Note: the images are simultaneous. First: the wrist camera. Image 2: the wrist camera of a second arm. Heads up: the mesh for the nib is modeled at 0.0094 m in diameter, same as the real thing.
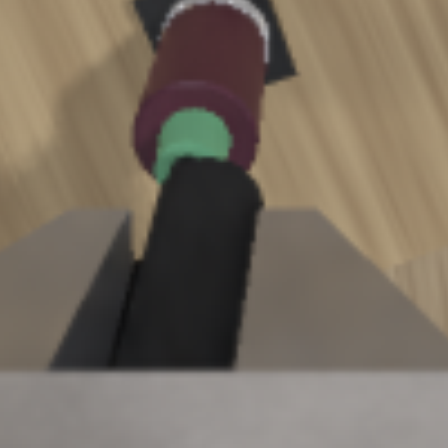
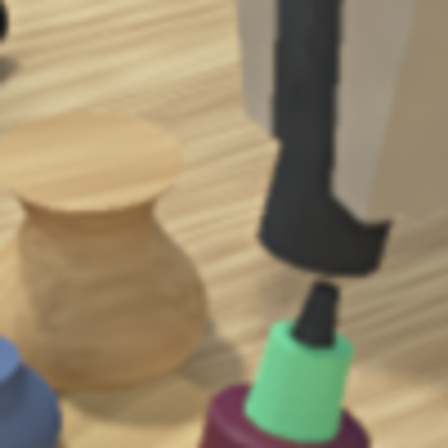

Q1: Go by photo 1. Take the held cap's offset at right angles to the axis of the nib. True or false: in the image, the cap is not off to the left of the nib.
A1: True

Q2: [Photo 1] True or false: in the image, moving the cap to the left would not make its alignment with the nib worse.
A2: True

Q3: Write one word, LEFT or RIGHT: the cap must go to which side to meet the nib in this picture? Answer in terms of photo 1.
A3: LEFT
